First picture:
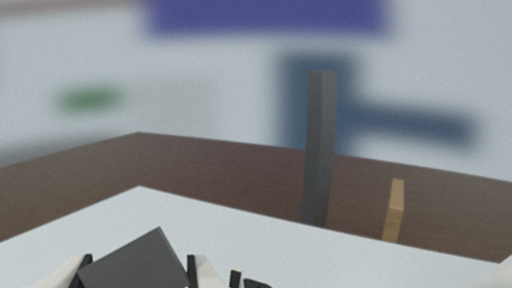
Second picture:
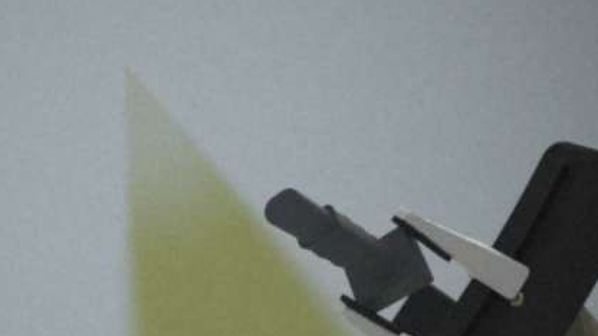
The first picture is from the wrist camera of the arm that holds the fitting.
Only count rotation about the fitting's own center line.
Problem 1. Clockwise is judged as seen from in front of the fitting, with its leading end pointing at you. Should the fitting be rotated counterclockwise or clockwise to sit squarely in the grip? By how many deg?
29° counterclockwise

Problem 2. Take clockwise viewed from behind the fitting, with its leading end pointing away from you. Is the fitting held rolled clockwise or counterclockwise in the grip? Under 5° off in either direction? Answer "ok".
Counterclockwise

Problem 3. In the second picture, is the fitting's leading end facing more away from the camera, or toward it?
Toward

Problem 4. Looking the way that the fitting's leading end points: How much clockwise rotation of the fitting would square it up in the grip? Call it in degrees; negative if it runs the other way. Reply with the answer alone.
29

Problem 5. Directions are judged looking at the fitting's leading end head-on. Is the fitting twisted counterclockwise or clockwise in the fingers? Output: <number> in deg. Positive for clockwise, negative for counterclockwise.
29
